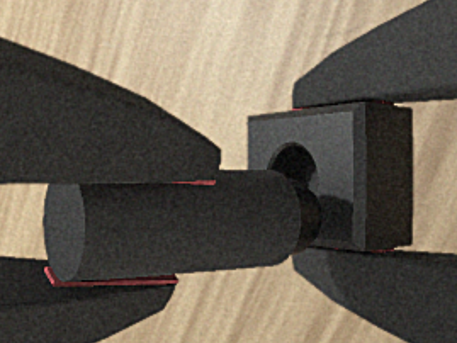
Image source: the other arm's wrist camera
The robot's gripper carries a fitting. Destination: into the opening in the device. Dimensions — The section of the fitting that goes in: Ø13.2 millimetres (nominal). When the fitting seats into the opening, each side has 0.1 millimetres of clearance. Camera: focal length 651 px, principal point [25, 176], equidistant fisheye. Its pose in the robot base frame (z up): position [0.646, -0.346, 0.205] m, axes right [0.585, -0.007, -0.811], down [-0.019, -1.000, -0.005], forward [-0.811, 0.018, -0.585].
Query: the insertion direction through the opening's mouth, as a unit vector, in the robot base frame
[0.27, 0.00, -0.96]

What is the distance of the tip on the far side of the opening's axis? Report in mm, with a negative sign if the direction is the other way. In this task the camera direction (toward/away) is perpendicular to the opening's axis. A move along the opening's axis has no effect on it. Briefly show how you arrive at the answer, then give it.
Tip at [301, 216], opening at [290, 181]
Gap along the axis ≈ 3.5 mm
Pushed straight in, it lands at [315, 216]
Its miss has a component of 23.6 px nearer to the camera
Scale that way ≈ 3.73 px/mm
Offset = 23.6 / 3.73 = 6.3 mm
=> -6.3

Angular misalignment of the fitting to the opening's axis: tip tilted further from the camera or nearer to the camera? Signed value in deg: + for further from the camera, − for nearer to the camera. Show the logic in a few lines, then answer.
If it were straight, the fitting would be seen about 45° from end-on
It's seen about 47° from end-on
Its back end leans 47 - 45 = 2° further from the camera, so its tip points nearer to the camera
=> -2

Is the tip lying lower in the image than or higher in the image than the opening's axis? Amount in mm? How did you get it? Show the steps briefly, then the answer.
Tip at [301, 216], opening at [290, 181]
Gap along the axis ≈ 3.5 mm
Pushed straight in, it lands at [315, 216]
Its miss has a component of 35.8 px toward the bottom of the picture
Scale that way ≈ 5.46 px/mm
Offset = 35.8 / 5.46 = 6.6 mm
=> 6.6 mm lower

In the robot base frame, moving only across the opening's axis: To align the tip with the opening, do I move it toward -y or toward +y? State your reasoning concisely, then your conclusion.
Move toward the bottom of the picture ≈ -6.6 mm, along [0.03, -1.00, 0.01]
Move further from the camera ≈ 6.3 mm, along [-0.96, -0.03, -0.27]
y: -6.6 × -1.0 + 6.3 × -0.03 = 6.4 mm
=> +y

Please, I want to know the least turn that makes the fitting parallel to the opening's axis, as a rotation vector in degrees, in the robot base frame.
[0, 2, 0]
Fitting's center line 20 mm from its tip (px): [210, 220]
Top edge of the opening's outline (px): [289, 145]
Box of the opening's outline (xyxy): [267, 145, 315, 216]
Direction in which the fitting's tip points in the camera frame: [0.95, 0.01, 0.32]
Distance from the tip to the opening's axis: 9.1 mm
